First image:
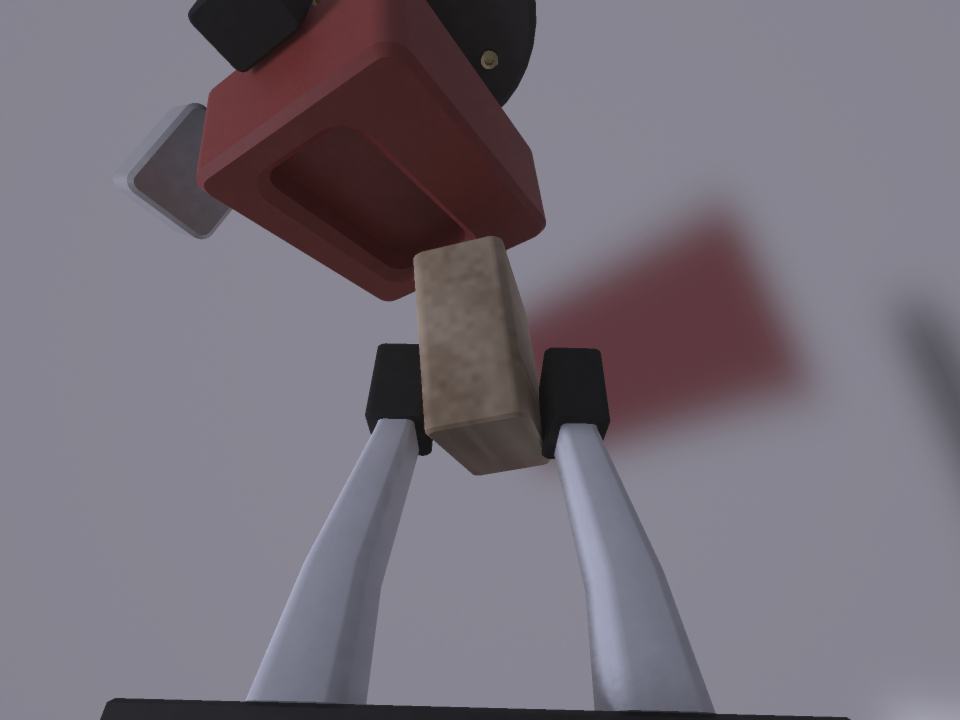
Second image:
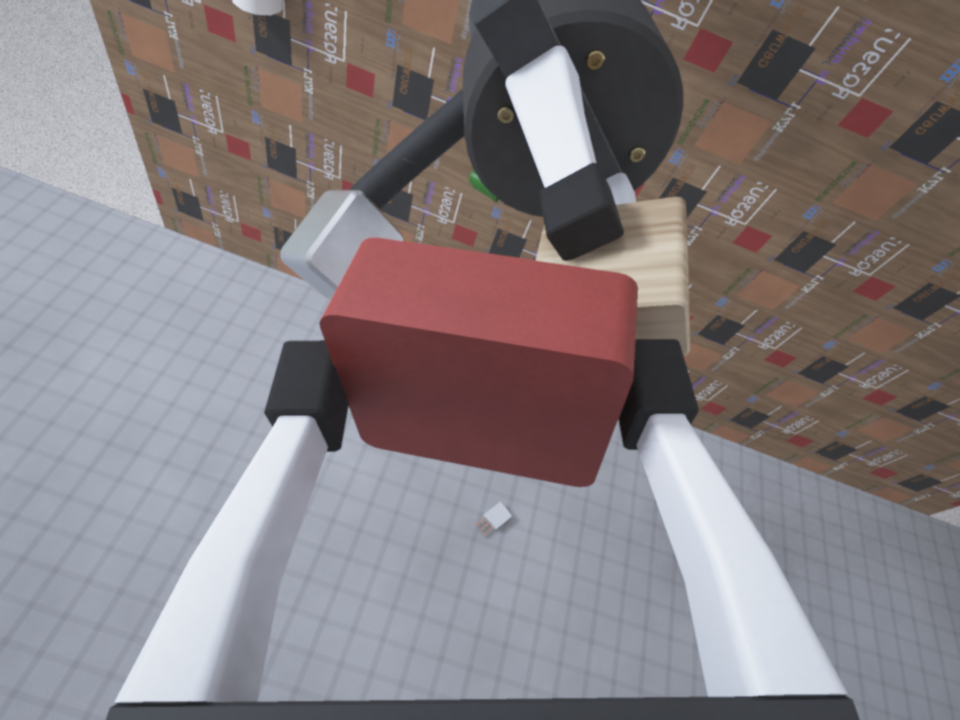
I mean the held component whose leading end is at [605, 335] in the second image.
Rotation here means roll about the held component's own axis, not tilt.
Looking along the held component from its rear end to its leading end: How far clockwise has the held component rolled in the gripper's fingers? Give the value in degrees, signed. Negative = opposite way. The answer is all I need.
-13

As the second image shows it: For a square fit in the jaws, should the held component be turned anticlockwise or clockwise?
Anticlockwise

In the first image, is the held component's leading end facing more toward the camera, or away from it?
Away
